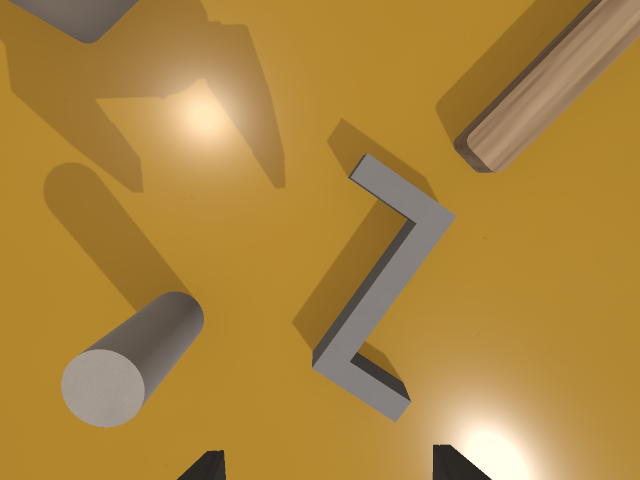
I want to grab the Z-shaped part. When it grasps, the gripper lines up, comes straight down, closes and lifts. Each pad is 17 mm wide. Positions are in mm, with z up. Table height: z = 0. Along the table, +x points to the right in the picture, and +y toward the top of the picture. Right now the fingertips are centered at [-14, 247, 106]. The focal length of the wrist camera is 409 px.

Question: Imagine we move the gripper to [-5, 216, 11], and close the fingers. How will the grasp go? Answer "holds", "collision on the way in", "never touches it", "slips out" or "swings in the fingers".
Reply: collision on the way in

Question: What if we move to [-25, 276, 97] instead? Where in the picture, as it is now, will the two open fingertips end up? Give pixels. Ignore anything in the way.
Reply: [194, 376] and [394, 371]

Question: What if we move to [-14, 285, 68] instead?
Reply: [244, 319] and [410, 314]

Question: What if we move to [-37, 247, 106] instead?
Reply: [153, 473] and [359, 467]

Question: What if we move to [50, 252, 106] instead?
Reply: [425, 458] and [633, 452]
